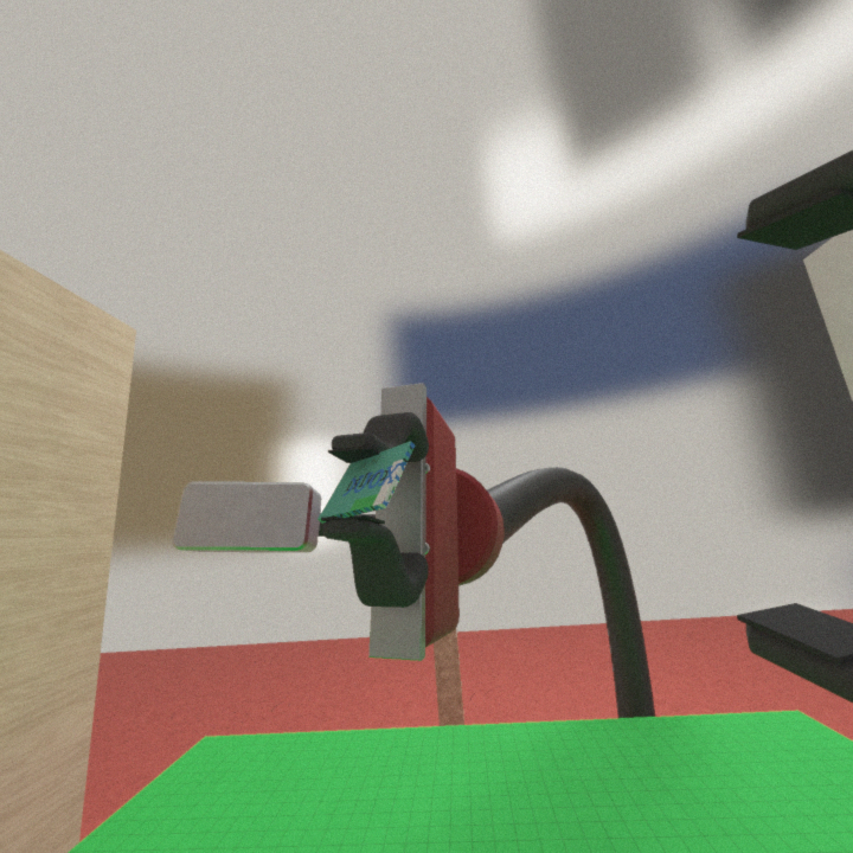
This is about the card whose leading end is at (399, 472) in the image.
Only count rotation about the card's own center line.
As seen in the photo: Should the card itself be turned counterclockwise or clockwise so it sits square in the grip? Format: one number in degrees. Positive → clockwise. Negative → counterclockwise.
-29
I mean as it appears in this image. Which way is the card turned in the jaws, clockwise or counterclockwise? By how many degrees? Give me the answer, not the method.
29 degrees clockwise
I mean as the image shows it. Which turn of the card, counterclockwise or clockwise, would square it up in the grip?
counterclockwise
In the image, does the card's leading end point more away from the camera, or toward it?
toward
